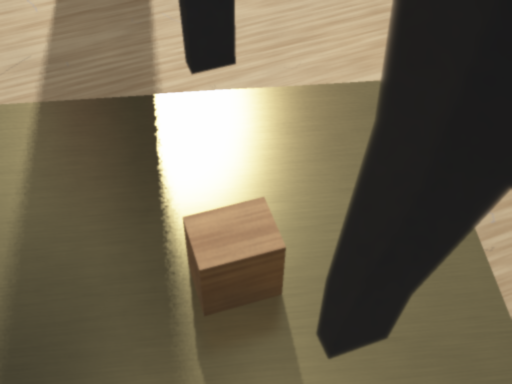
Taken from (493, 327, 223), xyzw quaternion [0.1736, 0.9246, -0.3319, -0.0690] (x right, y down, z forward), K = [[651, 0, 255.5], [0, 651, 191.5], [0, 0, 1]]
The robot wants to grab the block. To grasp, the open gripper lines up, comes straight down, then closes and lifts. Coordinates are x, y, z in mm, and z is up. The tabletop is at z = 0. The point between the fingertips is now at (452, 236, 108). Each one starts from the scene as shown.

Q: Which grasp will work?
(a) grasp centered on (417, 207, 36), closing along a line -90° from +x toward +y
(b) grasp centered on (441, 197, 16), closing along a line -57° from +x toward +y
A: (b)

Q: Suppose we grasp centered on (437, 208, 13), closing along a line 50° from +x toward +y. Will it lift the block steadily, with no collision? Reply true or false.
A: false

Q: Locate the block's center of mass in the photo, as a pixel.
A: (233, 256)

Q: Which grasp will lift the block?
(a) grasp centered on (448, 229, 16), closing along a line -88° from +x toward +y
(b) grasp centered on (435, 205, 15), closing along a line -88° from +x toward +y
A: (b)

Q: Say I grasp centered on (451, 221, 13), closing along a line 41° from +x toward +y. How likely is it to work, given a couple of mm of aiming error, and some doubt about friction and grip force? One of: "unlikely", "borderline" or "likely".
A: unlikely

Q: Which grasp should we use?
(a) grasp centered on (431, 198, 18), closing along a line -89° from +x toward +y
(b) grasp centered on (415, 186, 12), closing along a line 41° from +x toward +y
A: (a)
